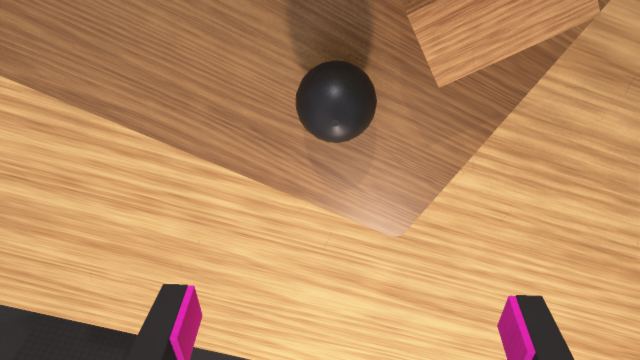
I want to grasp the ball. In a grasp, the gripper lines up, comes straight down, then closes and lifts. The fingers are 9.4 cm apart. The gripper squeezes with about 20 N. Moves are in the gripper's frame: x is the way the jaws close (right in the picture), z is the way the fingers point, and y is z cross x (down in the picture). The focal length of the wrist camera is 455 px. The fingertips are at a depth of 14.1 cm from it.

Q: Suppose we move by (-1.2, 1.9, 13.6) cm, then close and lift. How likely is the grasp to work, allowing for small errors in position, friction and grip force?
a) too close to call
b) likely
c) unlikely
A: a
